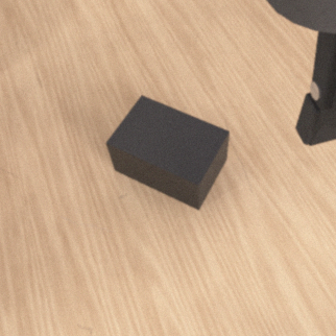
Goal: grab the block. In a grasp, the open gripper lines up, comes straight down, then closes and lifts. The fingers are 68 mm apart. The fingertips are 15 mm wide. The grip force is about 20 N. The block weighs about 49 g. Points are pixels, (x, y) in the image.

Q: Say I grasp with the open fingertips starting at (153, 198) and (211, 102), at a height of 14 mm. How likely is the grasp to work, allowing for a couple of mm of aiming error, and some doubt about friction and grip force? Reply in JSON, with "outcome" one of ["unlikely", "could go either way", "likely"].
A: {"outcome": "likely"}
